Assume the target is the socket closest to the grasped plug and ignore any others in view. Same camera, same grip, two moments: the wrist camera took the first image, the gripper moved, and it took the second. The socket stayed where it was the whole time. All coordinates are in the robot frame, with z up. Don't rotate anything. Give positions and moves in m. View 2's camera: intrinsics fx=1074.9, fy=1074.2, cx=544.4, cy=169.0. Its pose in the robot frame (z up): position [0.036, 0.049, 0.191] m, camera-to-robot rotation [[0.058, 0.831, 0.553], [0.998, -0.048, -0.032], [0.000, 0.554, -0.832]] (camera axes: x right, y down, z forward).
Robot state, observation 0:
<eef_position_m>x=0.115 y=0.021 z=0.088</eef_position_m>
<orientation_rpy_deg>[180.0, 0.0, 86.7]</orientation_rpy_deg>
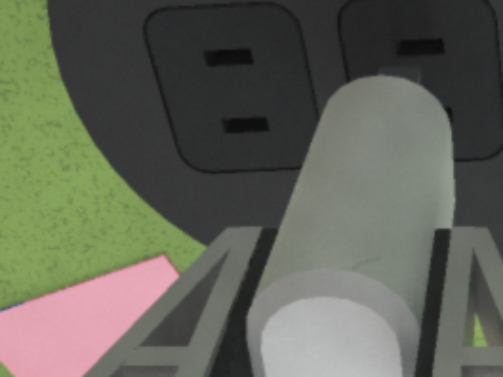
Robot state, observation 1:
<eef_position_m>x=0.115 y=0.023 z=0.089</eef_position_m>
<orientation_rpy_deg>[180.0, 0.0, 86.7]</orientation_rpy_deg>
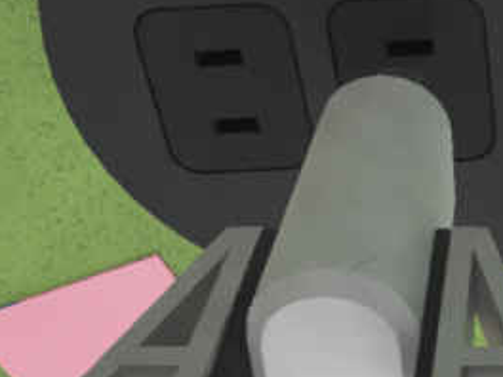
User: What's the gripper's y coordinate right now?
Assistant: 0.023 m
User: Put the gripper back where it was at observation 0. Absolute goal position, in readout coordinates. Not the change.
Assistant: x=0.115 y=0.021 z=0.088
